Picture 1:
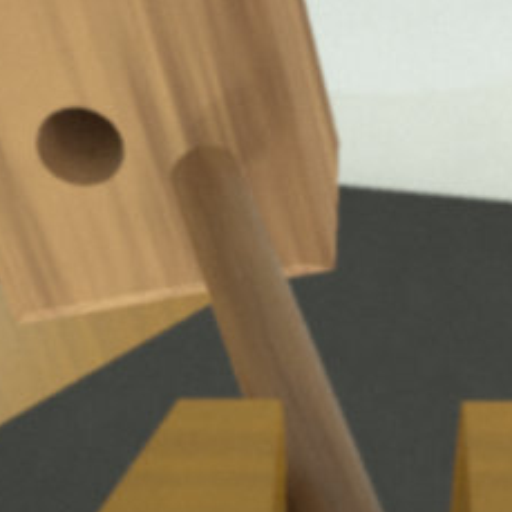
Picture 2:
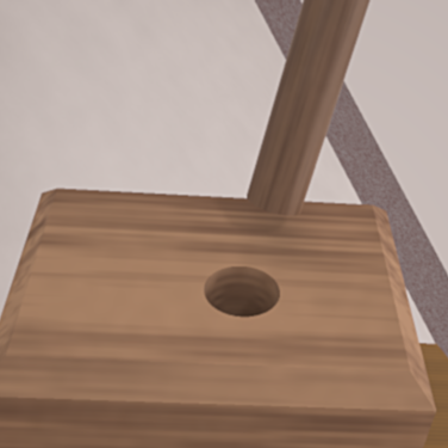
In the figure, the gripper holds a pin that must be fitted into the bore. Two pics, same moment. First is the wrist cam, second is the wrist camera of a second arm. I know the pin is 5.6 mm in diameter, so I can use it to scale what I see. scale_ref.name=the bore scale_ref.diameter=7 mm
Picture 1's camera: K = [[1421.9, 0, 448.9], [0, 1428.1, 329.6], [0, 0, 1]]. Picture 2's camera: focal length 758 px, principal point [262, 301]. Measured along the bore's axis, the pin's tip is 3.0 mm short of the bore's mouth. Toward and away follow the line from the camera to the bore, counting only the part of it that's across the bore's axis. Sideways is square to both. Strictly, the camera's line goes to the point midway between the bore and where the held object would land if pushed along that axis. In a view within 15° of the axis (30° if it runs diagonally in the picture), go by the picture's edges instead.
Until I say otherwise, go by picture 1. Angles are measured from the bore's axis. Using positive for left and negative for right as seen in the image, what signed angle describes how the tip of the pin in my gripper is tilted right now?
19°

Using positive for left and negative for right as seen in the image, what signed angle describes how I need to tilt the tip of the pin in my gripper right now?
-19°

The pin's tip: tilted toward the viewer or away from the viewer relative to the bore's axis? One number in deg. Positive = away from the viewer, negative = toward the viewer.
-3

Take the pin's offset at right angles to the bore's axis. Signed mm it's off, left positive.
-10 mm

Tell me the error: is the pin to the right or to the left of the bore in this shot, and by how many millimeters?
To the right, 10 millimeters
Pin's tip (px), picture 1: [205, 175]
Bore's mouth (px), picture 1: [80, 147]
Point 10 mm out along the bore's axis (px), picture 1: [57, 207]
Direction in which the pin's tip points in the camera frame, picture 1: [-0.33, -0.64, 0.69]
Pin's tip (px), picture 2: [273, 203]
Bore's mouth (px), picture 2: [242, 290]
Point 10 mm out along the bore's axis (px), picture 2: [249, 199]
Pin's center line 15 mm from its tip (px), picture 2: [321, 49]
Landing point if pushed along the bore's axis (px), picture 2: [271, 227]
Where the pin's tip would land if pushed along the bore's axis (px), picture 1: [208, 158]
